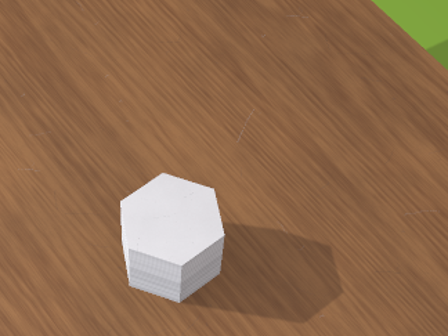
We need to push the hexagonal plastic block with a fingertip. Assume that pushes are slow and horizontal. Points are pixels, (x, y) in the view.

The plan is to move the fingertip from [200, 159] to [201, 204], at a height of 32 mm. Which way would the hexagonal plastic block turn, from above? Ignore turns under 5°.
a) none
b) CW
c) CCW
b
